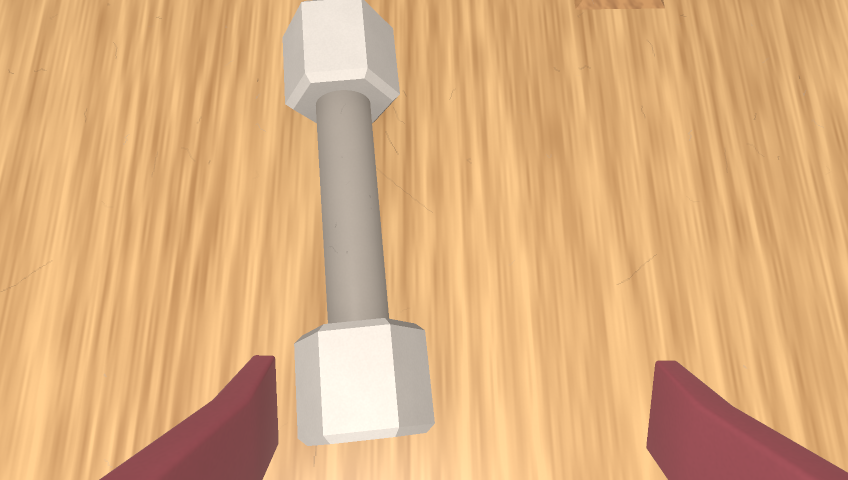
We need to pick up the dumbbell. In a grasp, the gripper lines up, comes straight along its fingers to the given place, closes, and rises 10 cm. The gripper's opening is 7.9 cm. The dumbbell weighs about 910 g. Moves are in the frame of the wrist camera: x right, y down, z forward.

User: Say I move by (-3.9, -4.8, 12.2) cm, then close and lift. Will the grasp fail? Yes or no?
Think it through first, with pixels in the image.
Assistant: Open fingertips: (256, 207) and (445, 209)
Their height above the table: 2.1 cm
Way in: clear.
The fingers overlap it by 2.1 cm from their tips.
Width at the pads: 2.5 cm
Once gripped, the pads press on it about 10° from head-on.
Weight: about 910 g
Center of mass: (350, 210)
The pads can hold that.
Answer: No

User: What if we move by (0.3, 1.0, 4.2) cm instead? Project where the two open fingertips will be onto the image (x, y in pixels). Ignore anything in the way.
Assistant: (324, 397) and (603, 400)

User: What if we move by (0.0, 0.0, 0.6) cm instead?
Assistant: (284, 393) and (639, 397)

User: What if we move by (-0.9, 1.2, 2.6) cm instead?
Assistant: (265, 422) and (574, 425)

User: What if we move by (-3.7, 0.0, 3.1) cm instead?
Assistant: (164, 368) and (463, 372)

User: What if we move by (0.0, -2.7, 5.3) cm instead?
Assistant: (320, 262) and (583, 266)

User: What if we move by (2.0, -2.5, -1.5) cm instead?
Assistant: (364, 288) and (789, 294)
